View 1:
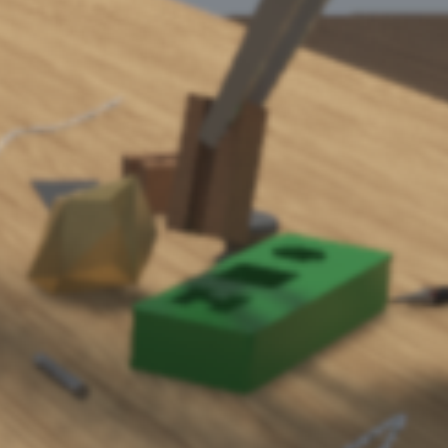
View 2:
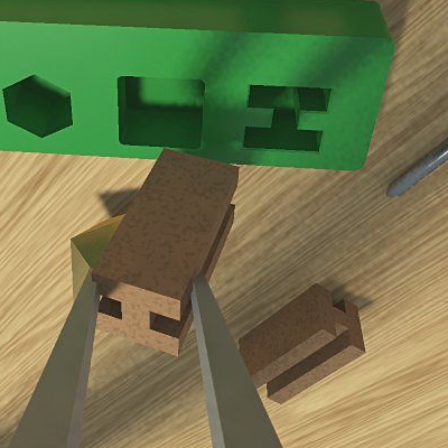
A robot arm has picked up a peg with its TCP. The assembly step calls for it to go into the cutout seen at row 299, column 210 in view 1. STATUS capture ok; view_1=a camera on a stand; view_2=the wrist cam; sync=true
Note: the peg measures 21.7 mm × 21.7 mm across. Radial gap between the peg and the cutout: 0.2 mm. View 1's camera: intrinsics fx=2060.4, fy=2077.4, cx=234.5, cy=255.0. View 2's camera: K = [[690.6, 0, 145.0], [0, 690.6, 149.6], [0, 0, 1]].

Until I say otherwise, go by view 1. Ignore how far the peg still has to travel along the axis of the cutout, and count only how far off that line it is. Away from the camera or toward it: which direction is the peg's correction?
Toward the camera.
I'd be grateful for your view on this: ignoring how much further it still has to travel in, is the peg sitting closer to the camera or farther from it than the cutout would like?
farther
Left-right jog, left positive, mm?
-2.9 mm
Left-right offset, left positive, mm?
2.9 mm
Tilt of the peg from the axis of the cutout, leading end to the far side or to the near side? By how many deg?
Near side, 15.7°
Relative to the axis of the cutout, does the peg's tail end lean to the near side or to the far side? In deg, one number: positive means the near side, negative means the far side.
-15.7
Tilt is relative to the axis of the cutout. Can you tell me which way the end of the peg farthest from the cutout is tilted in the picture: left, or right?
Right
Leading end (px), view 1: (205, 237)
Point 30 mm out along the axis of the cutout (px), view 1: (216, 211)
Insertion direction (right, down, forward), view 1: [-0.07, 0.96, 0.27]
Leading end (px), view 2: (199, 186)
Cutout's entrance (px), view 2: (285, 120)
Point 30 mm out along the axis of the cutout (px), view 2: (293, 191)
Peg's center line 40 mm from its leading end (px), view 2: (147, 291)
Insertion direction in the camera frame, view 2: [0.09, -0.63, 0.78]
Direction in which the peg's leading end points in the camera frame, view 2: [0.37, -0.61, 0.70]
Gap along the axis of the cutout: 13.7 mm
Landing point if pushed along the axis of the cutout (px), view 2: (200, 155)
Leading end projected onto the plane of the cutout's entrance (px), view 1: (203, 275)
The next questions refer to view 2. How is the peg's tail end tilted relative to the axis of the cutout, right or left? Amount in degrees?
Left, 16.7°
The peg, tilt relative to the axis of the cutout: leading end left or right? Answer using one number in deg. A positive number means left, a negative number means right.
-16.7
